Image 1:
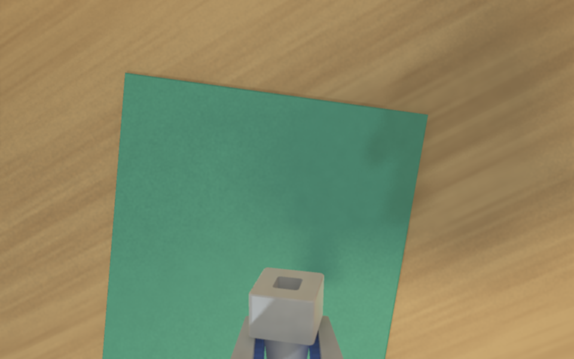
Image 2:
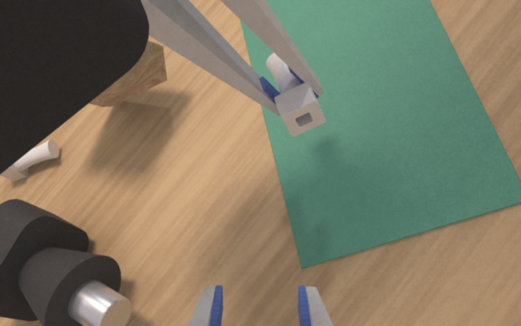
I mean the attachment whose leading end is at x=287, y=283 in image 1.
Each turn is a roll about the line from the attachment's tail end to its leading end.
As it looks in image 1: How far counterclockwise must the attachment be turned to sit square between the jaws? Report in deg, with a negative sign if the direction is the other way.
12
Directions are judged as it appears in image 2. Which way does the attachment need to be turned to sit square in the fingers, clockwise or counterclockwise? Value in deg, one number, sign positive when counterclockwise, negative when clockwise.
12
